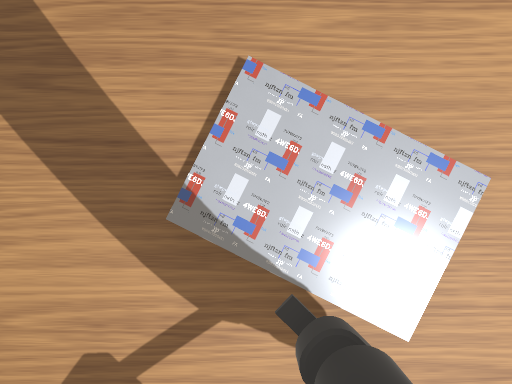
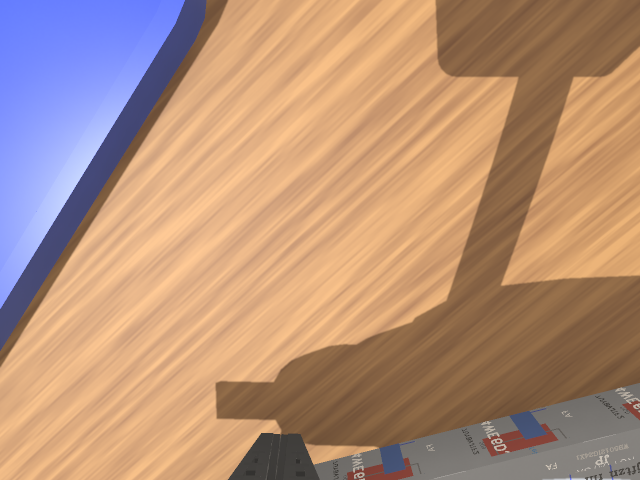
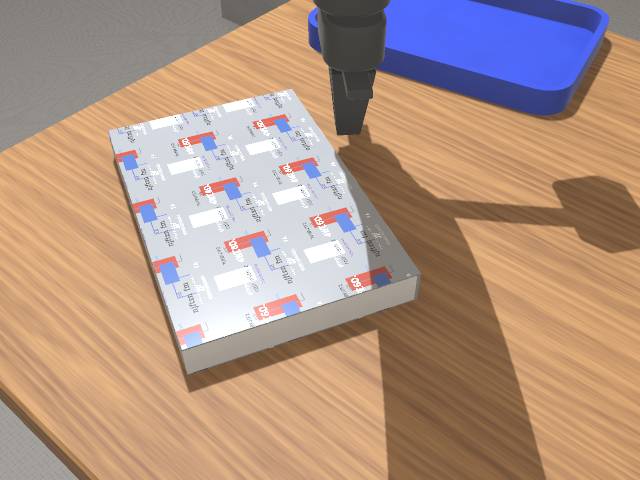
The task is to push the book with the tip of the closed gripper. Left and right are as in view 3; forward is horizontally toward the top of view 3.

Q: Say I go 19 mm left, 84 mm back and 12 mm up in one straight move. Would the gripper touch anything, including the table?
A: Yes.
